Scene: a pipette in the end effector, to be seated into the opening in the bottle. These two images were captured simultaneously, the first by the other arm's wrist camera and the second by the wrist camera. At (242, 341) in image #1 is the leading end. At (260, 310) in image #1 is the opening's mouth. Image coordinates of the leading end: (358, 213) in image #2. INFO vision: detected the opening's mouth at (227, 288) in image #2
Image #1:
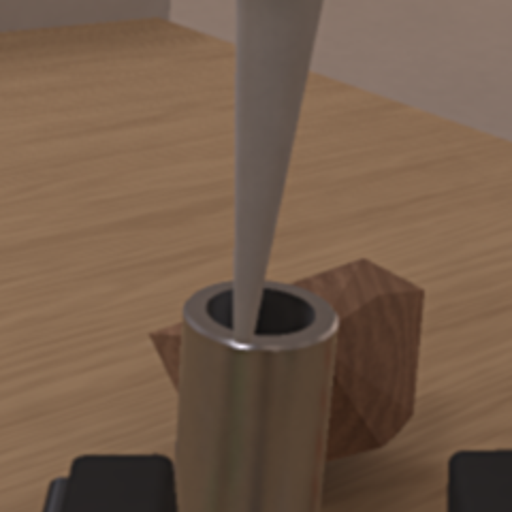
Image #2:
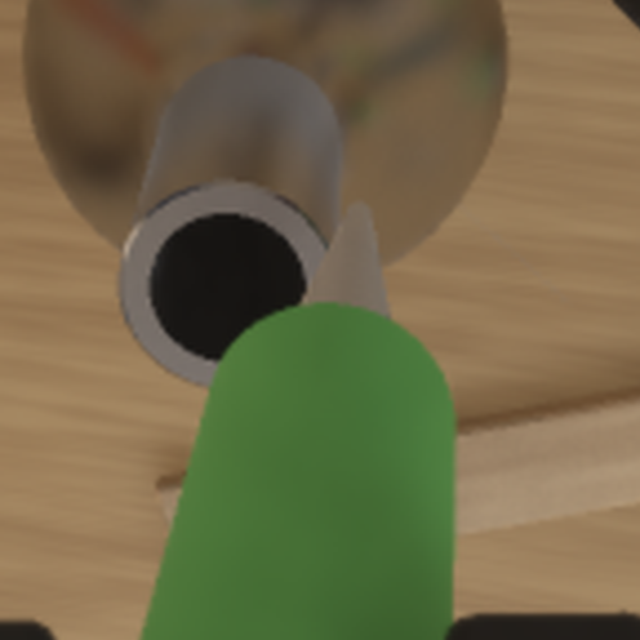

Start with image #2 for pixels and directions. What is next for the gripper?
Tilt the pipette's tail end 3 degrees right, pivoting on its leading end. Move the pipette 10.0 mm left and 8.0 mm to the far side. Then push it straight in.
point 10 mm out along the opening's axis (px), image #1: (267, 230)
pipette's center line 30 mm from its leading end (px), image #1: (272, 62)
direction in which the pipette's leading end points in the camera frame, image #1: [-0.09, 0.96, 0.28]
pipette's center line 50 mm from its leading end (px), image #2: (323, 463)
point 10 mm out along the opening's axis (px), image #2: (221, 330)
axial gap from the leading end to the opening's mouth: 2.3 mm
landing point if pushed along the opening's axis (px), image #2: (358, 205)
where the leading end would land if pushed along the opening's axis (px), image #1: (241, 361)

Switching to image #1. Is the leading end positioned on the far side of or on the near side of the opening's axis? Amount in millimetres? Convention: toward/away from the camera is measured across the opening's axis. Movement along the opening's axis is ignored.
near side, 12.6 mm
